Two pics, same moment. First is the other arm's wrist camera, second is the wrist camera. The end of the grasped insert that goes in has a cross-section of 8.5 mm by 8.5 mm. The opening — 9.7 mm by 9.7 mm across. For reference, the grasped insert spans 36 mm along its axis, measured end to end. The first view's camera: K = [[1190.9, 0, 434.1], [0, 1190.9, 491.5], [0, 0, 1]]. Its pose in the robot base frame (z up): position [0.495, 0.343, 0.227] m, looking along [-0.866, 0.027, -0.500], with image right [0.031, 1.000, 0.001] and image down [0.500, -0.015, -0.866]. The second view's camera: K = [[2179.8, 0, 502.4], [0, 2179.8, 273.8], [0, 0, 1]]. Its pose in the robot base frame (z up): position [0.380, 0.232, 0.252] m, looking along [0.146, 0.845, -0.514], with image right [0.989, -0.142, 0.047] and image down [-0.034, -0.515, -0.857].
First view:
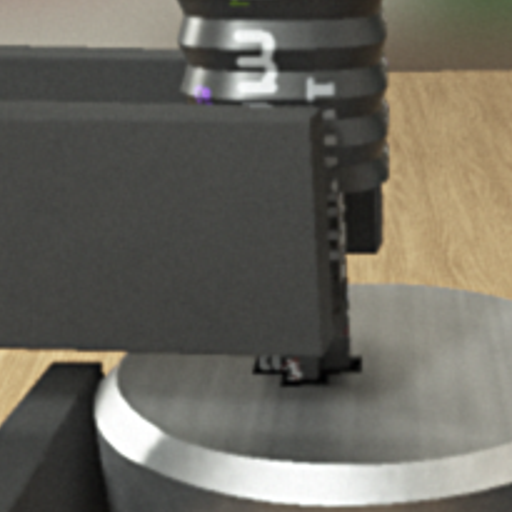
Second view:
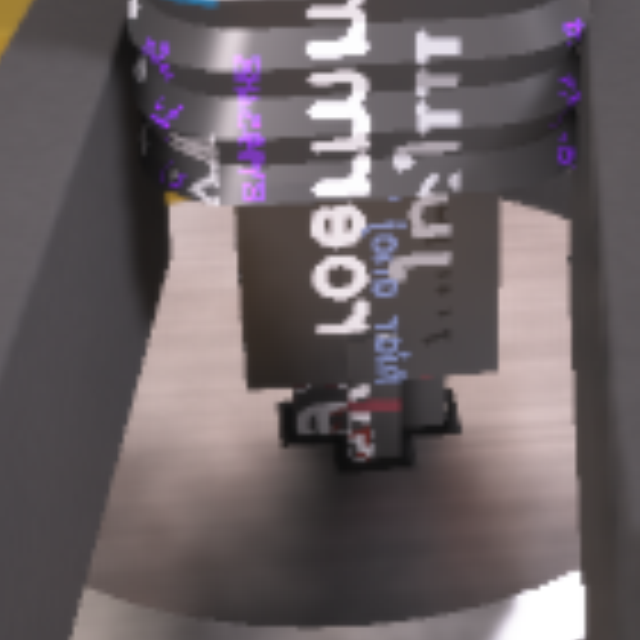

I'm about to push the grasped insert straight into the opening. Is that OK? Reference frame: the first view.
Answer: Yes. It's lined up and straight, so guide it straight in.

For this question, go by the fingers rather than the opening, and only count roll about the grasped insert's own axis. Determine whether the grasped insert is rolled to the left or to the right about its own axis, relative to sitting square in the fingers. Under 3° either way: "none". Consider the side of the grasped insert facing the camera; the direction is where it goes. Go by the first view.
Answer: right

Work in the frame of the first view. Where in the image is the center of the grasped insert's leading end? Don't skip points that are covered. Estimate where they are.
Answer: [305, 363]

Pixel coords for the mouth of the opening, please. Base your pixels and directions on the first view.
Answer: [308, 365]

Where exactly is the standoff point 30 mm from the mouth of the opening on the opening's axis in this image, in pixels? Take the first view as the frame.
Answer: [289, 31]

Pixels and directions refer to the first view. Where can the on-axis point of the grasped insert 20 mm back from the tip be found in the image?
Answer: [294, 150]

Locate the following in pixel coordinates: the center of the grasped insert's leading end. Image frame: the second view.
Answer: [369, 417]

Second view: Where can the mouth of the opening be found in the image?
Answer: [368, 417]

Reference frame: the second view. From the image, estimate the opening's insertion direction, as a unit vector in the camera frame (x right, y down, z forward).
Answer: [-0.01, 0.85, 0.52]

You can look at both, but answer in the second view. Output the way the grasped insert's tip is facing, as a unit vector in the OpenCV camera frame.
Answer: [-0.01, 0.86, 0.52]

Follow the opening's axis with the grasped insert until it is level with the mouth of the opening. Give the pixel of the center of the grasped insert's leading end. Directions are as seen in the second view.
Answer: [369, 419]

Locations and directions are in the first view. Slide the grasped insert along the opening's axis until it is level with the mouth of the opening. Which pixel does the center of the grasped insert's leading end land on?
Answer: [306, 365]
